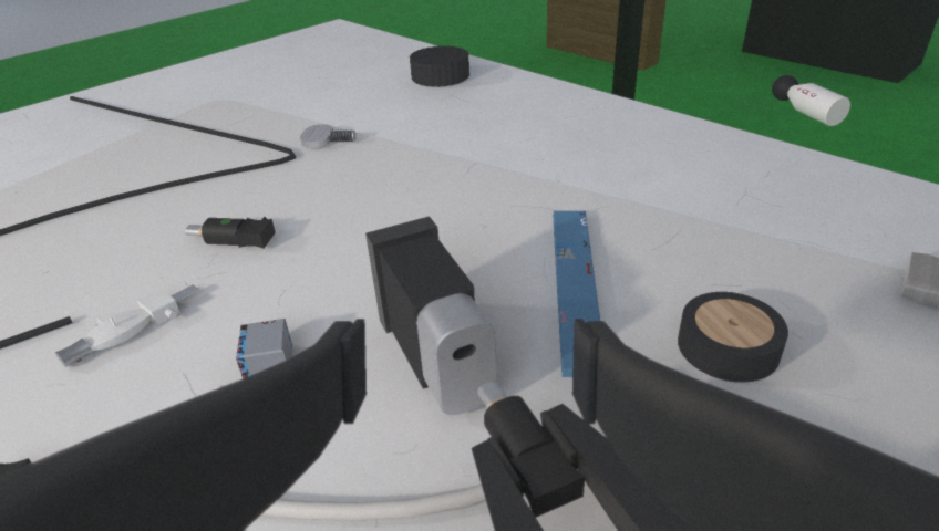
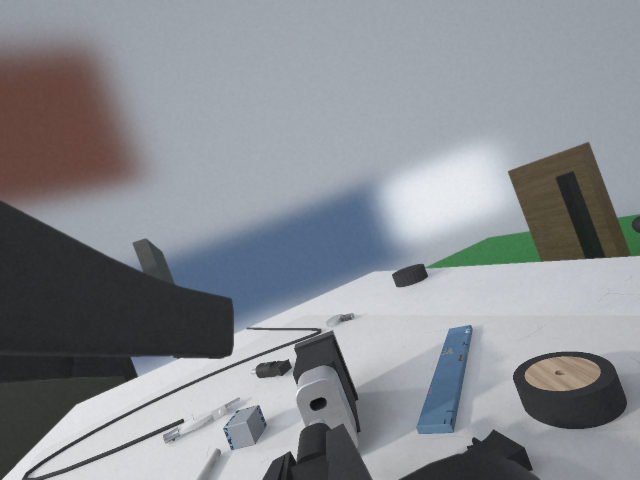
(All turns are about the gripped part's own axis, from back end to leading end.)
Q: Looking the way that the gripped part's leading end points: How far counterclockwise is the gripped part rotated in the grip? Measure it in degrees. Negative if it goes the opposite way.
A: -8
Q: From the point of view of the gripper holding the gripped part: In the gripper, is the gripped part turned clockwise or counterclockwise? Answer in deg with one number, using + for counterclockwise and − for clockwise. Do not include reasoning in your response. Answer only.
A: -8
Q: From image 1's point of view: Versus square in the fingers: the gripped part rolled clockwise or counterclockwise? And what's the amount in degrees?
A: clockwise, 8°
